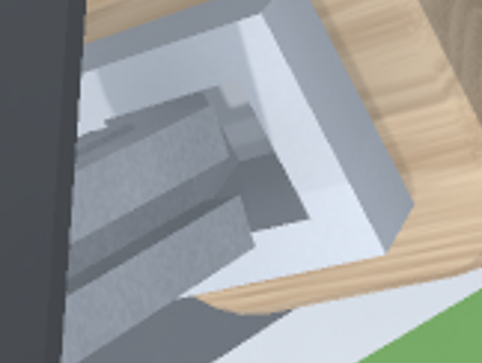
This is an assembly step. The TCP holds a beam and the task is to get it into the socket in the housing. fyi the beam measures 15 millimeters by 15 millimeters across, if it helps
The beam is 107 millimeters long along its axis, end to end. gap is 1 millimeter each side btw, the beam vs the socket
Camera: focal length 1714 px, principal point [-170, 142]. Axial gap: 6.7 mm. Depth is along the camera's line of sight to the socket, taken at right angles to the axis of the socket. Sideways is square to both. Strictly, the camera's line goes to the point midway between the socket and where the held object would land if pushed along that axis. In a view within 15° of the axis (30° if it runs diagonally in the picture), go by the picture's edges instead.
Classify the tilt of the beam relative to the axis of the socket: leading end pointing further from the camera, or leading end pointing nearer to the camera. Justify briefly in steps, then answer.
Leading end at [170, 187]
10 mm back along its center line: [121, 214]
If it were straight, that would be at [131, 238]
The difference has a component of 11.1 px nearer to the camera
At about 7.66 px/mm, that's 11.1 / 7.66 = 1.4 mm
Its back end leans asin(1.4 / 10) = 8° that way, so its leading end points further from the camera
Final answer: further
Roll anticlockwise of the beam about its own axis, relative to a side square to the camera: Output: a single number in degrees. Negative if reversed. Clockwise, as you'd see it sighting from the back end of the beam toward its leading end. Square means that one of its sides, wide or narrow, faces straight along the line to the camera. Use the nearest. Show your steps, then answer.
Across its leading end, its midline runs from [149, 118] to [191, 257]
Square to the camera, that would run from [134, 124] to [207, 251]
So it's rolled about 15° clockwise
Final answer: -15
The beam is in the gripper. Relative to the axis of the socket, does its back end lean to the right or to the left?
left
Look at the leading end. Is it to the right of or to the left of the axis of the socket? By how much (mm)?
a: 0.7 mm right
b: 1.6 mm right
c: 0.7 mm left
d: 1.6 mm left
d
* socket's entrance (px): [204, 168]
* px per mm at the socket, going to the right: 9.6
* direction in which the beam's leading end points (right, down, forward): [0.63, -0.25, 0.74]
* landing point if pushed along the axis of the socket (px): [194, 155]
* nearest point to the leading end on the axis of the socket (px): [180, 200]
